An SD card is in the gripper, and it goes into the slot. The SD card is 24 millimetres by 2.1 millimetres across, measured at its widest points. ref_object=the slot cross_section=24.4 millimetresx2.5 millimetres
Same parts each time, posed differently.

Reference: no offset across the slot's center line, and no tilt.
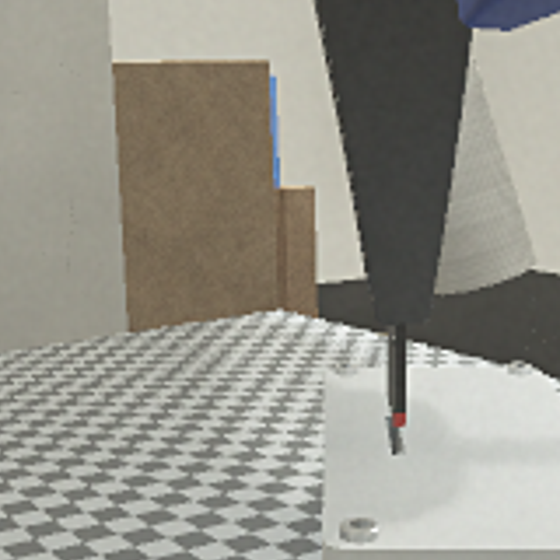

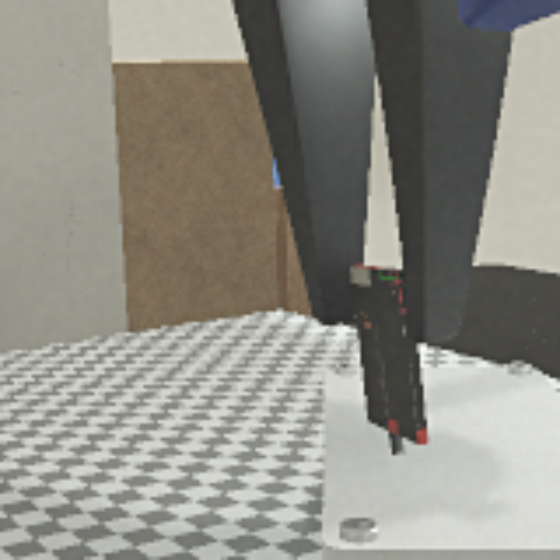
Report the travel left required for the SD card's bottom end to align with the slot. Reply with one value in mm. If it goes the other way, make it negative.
0.3

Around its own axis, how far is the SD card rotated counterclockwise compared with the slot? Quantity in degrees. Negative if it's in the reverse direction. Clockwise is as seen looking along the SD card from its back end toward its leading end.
20.9

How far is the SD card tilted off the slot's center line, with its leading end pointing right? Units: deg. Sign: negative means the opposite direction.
6.8

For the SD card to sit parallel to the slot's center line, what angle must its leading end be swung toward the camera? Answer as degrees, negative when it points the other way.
-2.1

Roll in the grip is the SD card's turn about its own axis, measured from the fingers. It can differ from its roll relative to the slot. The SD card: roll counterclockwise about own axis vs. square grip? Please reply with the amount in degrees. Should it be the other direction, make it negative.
-21.3

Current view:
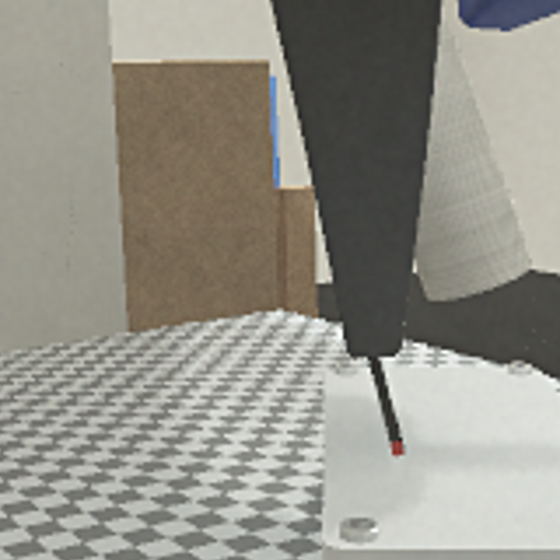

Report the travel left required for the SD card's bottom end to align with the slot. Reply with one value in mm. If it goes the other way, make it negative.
0.0

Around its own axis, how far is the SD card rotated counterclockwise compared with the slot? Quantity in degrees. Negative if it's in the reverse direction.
0.0

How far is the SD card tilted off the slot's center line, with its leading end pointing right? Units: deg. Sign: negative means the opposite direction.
14.7

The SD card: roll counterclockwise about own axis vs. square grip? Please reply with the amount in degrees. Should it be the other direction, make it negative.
0.0

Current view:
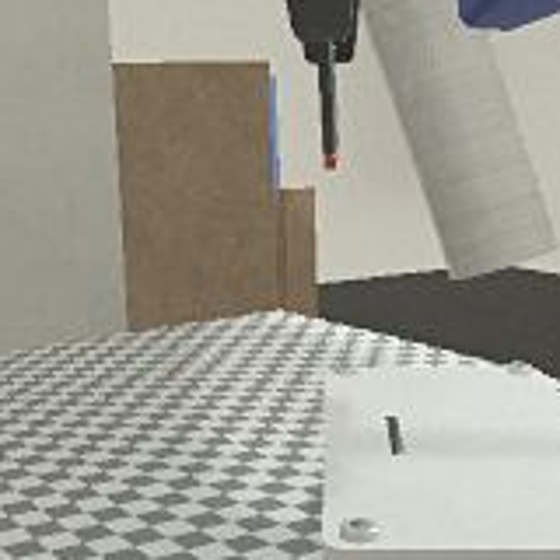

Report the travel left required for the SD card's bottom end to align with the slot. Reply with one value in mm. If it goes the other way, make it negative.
-11.5

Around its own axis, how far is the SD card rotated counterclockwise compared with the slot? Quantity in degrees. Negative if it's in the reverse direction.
-2.8

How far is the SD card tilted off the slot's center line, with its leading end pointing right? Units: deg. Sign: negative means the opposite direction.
0.8

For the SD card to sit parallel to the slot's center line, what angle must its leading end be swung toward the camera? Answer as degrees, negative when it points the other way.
8.1

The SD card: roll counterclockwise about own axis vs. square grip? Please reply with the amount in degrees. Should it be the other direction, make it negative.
-0.1

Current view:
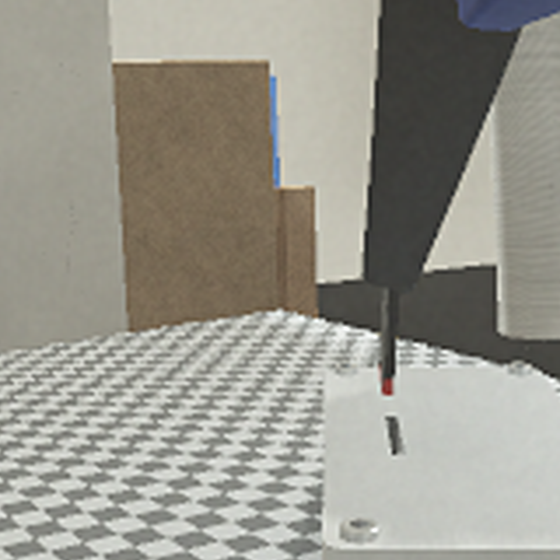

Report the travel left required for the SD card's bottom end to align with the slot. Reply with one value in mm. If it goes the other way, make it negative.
-2.0

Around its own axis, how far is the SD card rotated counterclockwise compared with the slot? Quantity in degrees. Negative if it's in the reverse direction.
-1.4

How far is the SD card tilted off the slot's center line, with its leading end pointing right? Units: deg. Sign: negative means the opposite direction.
-3.5

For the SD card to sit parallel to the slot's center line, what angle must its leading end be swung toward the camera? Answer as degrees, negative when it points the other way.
-1.1

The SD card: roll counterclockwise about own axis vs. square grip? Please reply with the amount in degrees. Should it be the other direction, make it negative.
6.6

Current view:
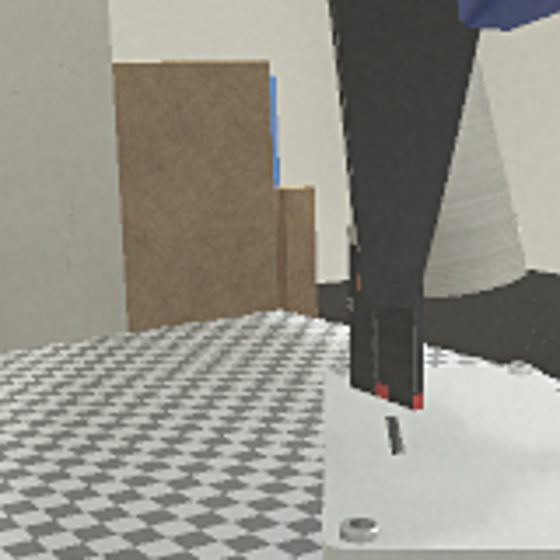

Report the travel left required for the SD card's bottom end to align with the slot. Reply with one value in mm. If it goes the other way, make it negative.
-2.1

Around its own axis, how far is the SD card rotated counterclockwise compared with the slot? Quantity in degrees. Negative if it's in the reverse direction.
26.9

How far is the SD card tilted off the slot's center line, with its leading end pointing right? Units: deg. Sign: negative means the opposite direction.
0.4

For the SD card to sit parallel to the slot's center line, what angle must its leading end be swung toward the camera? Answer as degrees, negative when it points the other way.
-3.0

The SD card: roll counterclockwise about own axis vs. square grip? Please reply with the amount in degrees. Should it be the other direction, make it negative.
26.9

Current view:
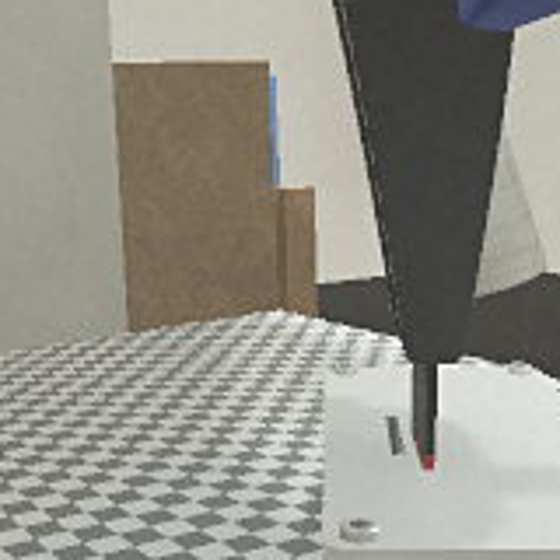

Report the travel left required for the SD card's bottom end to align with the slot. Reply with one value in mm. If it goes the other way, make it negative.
5.2

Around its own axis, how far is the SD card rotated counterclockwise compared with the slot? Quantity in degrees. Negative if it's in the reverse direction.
0.6

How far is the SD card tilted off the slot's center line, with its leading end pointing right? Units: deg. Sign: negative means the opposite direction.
-0.5

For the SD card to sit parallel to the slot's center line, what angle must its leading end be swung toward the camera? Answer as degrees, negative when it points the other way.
-0.5

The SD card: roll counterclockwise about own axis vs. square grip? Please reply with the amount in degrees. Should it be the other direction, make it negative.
0.6

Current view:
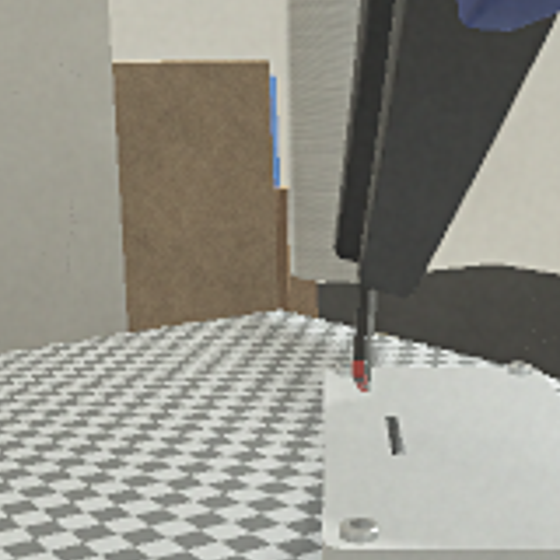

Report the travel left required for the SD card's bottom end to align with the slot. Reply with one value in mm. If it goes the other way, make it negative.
-6.5

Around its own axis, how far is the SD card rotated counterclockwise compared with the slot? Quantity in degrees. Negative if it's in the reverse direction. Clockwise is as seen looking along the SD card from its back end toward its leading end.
-5.5

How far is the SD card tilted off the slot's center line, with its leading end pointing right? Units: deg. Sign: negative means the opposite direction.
-4.3

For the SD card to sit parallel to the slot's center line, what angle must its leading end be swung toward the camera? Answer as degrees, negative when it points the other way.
-20.4

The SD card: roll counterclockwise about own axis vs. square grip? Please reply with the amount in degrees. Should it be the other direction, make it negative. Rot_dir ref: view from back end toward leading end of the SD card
-14.6
